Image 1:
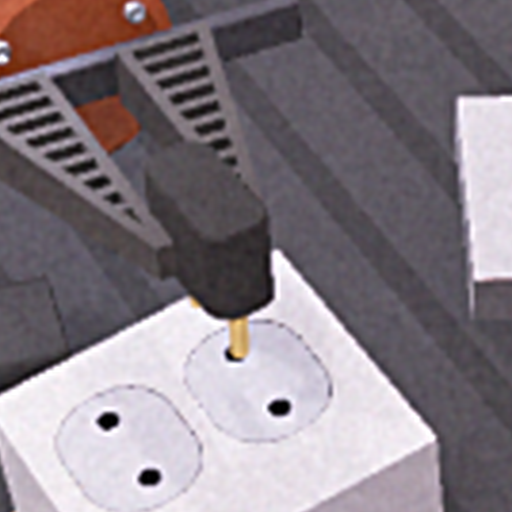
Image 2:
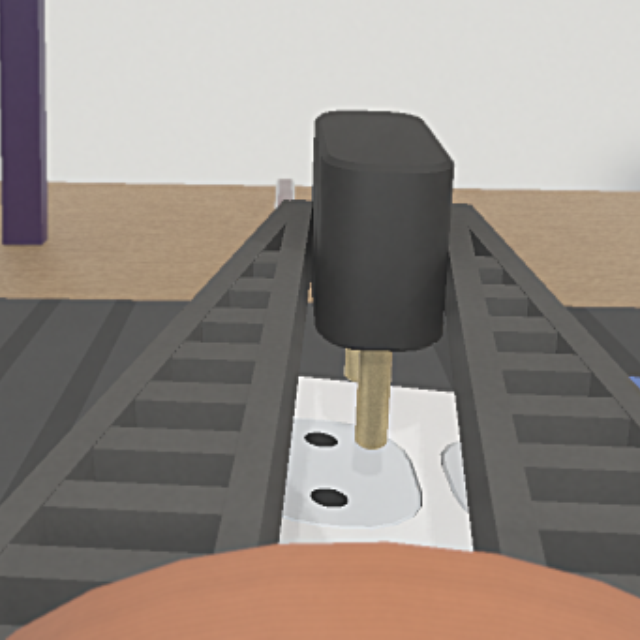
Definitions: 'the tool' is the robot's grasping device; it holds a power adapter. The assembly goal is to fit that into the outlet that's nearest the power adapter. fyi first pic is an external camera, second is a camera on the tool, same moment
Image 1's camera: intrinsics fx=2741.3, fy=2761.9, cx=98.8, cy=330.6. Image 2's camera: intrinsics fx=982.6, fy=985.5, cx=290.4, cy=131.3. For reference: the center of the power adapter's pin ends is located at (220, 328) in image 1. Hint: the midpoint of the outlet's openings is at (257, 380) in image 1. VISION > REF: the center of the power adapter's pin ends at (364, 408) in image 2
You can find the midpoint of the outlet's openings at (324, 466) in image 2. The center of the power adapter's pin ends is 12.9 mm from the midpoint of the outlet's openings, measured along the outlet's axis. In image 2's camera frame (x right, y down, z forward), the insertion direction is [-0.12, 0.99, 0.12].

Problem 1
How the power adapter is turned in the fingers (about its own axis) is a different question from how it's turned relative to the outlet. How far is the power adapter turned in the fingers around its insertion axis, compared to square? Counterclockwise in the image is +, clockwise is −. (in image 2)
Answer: 6°

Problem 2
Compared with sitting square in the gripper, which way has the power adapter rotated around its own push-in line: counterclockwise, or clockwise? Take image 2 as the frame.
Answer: It has rotated counterclockwise, by 6 degrees.

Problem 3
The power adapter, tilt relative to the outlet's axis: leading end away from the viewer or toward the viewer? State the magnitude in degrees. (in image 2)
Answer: away, 6°

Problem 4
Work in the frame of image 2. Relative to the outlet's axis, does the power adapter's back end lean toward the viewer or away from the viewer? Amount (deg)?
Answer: toward, 6°

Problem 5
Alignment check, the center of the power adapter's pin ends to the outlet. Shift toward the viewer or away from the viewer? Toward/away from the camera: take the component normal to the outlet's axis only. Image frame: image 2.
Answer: away

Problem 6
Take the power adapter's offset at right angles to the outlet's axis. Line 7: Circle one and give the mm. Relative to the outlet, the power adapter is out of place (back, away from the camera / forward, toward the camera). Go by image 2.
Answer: Forward, toward the camera, 7.0 mm

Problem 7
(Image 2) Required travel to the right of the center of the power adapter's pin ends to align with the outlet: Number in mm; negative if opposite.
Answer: -4.6

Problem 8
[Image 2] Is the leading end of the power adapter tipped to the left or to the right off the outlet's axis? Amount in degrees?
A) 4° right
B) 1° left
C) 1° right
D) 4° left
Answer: A

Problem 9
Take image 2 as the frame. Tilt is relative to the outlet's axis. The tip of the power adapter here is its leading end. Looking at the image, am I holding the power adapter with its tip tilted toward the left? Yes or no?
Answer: No
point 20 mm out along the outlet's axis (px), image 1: (248, 321)
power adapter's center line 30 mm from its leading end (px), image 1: (208, 224)
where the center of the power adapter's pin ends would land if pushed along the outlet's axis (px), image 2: (352, 493)
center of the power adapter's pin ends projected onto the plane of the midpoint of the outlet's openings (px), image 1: (226, 365)

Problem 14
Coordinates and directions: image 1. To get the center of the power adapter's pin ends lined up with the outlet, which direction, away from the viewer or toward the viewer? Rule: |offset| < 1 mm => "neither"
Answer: toward

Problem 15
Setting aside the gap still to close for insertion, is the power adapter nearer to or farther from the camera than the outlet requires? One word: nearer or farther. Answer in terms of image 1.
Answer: farther

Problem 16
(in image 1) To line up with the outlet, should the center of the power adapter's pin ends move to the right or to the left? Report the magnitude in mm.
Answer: right, 6.2 mm

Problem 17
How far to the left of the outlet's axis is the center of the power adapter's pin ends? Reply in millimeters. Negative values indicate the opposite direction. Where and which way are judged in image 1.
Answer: +6.2
